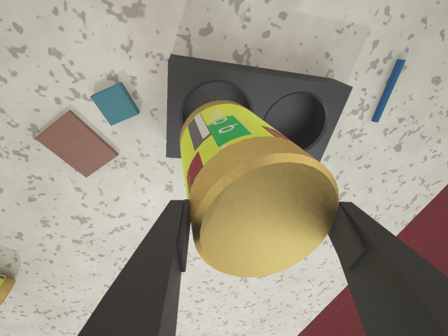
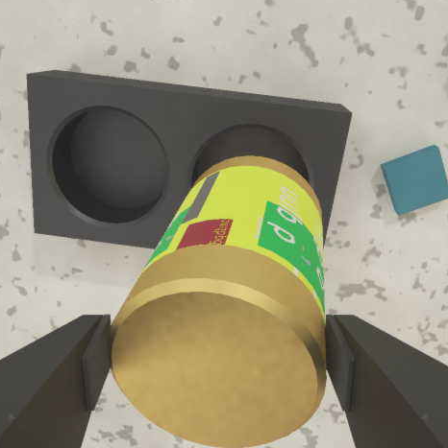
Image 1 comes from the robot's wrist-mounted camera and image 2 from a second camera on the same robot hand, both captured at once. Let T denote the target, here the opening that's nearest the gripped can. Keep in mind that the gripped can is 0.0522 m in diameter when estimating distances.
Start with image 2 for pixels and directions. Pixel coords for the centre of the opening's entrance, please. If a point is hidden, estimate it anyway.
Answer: (249, 188)

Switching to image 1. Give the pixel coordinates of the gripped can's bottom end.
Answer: (220, 140)

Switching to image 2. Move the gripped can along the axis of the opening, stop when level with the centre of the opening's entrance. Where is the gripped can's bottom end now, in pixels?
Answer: (253, 188)

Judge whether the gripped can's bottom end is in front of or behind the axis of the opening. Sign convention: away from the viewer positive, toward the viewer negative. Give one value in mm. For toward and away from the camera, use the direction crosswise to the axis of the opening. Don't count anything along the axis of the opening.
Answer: 0.2

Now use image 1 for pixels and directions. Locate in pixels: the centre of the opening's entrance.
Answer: (217, 118)

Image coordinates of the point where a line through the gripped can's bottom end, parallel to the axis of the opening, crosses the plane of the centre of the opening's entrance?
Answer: (214, 118)

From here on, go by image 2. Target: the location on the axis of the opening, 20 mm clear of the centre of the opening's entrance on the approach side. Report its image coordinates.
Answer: (248, 201)

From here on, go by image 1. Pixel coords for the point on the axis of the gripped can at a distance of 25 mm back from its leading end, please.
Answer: (229, 156)

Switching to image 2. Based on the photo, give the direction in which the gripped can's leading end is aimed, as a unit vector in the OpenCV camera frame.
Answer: [0.18, -0.47, 0.87]

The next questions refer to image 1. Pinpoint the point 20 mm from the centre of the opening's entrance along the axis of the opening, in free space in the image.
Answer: (220, 128)

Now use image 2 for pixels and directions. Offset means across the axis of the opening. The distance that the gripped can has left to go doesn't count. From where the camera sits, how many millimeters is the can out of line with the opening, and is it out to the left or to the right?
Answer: 2.1 mm, to the right

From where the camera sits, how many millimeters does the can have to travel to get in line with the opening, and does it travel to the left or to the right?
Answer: 2.1 mm, to the left

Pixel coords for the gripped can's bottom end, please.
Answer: (252, 219)

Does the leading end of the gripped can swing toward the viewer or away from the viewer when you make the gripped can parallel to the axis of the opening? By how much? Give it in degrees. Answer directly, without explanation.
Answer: 6 deg away

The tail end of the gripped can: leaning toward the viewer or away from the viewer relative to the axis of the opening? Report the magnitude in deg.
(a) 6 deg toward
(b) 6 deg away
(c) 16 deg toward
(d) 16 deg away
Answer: b

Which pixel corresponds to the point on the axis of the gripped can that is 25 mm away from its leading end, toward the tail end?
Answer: (243, 251)

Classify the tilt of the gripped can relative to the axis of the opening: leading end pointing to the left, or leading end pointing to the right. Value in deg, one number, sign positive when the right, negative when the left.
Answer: 5

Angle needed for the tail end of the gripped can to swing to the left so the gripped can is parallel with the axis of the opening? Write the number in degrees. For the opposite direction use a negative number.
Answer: -5

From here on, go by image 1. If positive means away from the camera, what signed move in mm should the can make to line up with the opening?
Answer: +0.8 mm

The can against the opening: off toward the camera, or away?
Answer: toward the camera

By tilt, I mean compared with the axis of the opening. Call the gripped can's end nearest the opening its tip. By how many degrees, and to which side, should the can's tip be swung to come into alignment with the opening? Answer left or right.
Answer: 7 degrees, right

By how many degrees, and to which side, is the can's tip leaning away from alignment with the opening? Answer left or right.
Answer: 7 degrees, left
